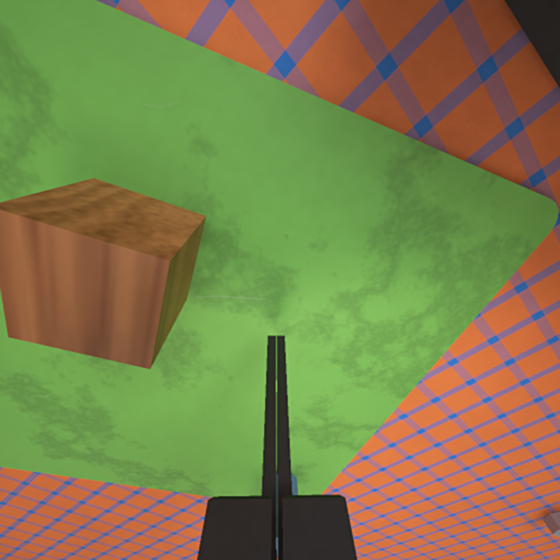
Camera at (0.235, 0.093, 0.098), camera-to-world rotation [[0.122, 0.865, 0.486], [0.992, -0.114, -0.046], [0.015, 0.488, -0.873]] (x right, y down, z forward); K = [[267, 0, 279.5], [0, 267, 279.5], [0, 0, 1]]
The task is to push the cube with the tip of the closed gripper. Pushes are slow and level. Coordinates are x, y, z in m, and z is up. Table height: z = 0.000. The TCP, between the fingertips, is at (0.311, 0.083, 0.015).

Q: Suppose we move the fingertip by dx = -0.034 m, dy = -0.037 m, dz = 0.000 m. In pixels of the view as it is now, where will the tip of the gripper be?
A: (161, 281)

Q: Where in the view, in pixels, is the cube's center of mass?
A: (120, 268)

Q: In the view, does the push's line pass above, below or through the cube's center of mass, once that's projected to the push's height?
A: Through it

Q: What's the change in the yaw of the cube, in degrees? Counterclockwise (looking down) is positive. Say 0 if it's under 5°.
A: 0

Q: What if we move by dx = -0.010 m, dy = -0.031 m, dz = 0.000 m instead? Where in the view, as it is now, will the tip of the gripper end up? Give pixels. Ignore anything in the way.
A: (197, 332)
